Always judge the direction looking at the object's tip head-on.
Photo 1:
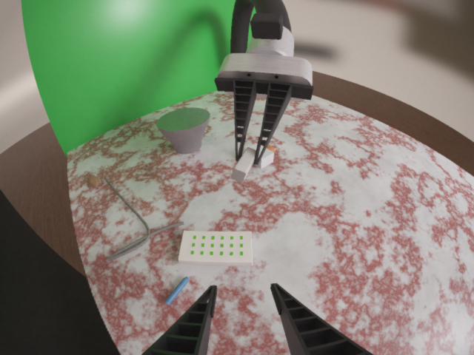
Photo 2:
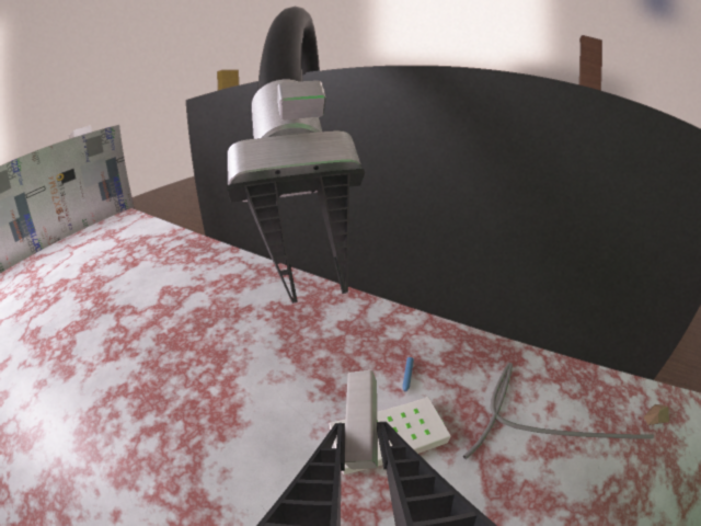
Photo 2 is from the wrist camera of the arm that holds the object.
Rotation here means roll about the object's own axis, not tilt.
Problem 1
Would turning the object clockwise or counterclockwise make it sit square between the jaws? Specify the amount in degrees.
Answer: Counterclockwise, 14°

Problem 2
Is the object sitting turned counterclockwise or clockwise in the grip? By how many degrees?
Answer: Clockwise, 14°
